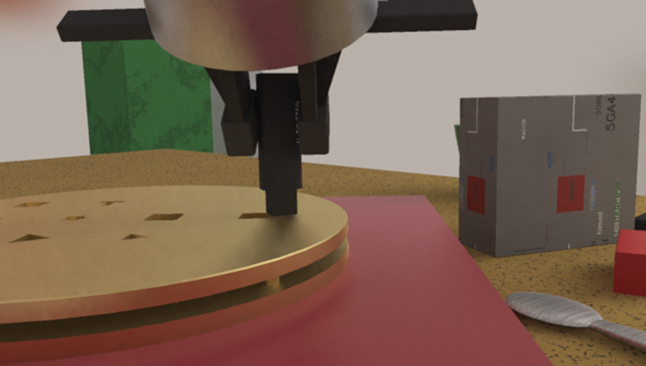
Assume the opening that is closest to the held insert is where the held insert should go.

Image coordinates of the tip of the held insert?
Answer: (281, 213)
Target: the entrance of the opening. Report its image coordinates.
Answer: (254, 215)
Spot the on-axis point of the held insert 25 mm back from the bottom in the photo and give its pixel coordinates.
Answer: (279, 146)
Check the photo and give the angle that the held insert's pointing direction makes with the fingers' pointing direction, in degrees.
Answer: 36
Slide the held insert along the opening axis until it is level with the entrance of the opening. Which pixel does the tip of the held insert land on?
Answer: (281, 214)
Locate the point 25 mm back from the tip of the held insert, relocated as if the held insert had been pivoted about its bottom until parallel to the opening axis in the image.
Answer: (279, 146)
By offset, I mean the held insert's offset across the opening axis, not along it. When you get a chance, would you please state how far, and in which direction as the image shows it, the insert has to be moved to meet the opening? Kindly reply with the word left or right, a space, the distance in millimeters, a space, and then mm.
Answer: left 10.0 mm
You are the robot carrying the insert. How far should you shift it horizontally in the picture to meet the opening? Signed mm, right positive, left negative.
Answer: -10.0 mm
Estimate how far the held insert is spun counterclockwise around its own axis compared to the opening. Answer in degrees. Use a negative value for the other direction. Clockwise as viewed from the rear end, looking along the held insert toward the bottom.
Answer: +22
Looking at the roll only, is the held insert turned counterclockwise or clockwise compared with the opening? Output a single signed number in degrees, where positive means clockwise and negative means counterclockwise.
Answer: -22
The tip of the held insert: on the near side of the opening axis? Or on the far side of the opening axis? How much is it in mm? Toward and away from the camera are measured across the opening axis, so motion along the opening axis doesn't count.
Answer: 0.6 mm to the far side
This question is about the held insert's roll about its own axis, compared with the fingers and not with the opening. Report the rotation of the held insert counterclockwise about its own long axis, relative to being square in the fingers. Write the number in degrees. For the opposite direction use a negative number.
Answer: +22
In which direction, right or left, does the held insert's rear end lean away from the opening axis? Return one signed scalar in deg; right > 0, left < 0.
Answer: 0
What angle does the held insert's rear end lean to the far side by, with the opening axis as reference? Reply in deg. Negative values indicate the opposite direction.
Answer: +1
